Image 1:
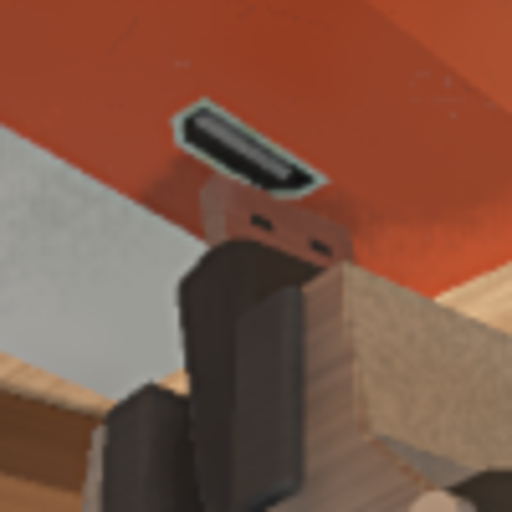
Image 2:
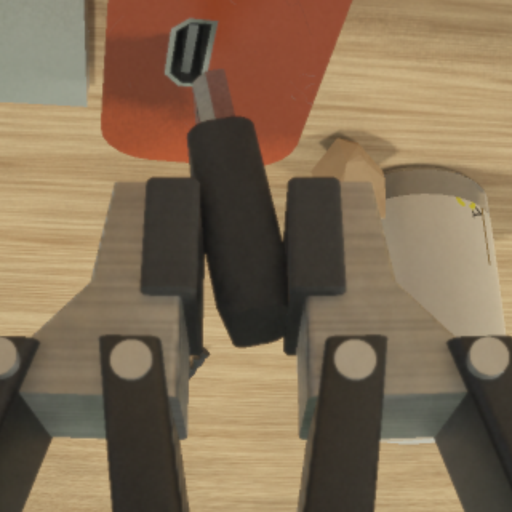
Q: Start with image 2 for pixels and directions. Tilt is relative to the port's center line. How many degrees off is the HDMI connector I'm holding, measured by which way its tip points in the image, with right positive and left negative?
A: -11°
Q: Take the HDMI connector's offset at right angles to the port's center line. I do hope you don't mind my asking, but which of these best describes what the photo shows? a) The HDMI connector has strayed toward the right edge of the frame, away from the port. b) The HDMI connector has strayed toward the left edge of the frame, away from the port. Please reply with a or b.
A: a
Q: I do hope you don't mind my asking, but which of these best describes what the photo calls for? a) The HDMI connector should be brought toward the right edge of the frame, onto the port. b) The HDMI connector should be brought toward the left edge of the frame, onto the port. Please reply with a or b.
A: b
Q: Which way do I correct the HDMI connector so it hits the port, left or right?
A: left
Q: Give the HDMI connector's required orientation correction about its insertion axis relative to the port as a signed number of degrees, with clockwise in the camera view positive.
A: 9°
